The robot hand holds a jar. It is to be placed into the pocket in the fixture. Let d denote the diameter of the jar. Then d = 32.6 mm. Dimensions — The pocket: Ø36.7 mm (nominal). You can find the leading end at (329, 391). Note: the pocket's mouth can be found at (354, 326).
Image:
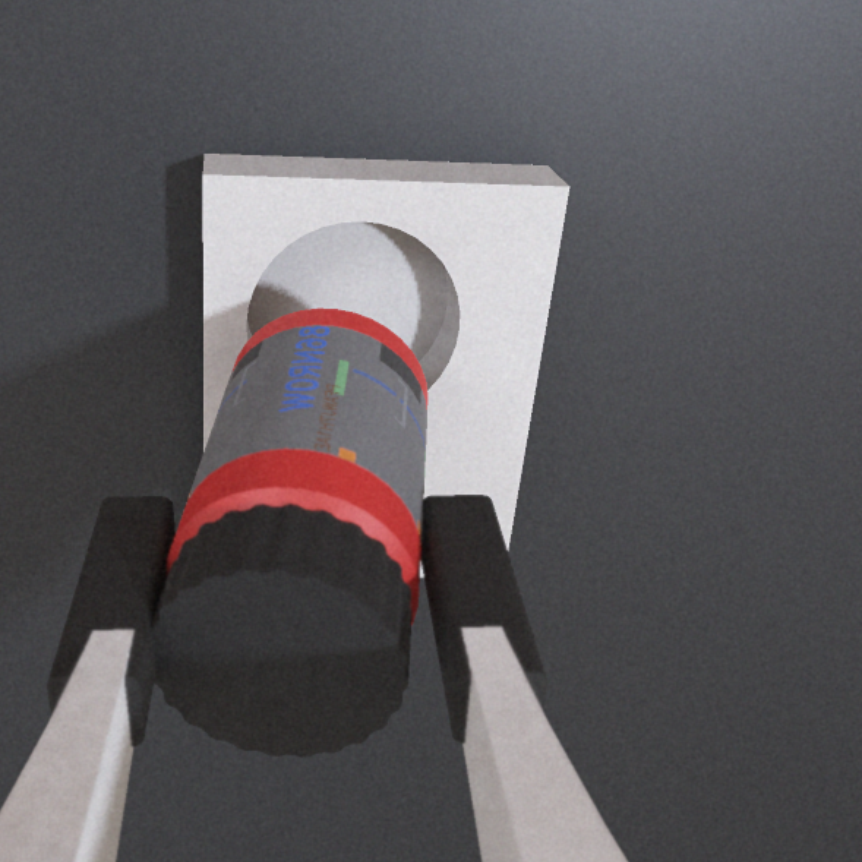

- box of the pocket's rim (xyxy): [247, 222, 460, 421]
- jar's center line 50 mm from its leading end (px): (290, 595)
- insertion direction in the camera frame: [-0.08, -0.50, 0.86]
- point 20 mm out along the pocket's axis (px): (367, 376)
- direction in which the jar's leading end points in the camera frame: [0.10, -0.58, 0.81]
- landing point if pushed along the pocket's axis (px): (324, 366)
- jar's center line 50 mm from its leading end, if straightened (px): (363, 566)

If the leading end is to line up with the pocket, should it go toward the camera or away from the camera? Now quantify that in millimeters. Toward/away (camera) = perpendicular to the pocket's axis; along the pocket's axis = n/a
toward, 6 mm

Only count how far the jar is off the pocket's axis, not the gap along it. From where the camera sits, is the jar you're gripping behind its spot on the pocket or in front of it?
Behind

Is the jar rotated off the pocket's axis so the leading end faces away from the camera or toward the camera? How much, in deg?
toward, 3.0°

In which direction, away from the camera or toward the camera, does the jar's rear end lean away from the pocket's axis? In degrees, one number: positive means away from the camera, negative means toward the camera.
3.0

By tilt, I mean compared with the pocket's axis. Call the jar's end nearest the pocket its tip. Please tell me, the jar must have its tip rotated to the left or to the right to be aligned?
To the left.

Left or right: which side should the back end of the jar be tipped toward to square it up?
Right
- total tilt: 11.9°
